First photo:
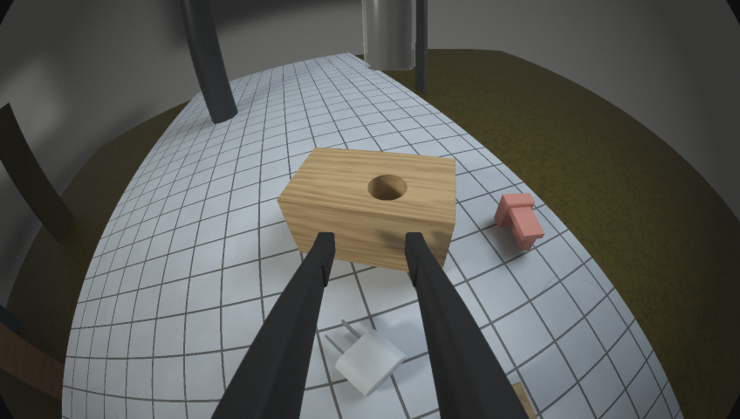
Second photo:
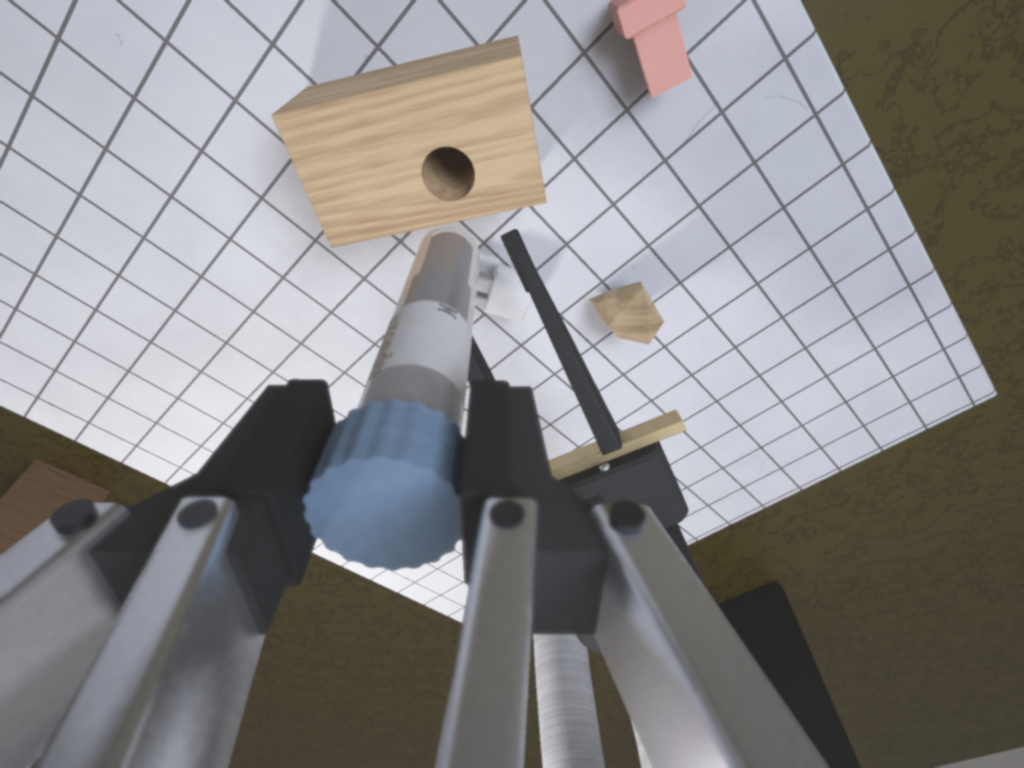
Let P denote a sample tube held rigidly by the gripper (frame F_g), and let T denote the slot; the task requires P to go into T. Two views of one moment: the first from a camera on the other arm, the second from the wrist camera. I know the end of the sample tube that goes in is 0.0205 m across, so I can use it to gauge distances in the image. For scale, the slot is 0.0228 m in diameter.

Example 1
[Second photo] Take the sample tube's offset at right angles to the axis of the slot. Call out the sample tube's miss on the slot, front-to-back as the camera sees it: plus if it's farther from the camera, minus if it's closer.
+2 mm
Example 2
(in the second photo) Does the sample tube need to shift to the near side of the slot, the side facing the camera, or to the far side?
near
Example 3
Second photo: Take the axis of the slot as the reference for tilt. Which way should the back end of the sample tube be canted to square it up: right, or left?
It should be canted right.
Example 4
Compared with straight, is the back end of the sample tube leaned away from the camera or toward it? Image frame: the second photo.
Toward the camera
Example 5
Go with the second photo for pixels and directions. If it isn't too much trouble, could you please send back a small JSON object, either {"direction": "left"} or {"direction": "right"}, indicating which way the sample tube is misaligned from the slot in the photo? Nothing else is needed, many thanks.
{"direction": "right"}
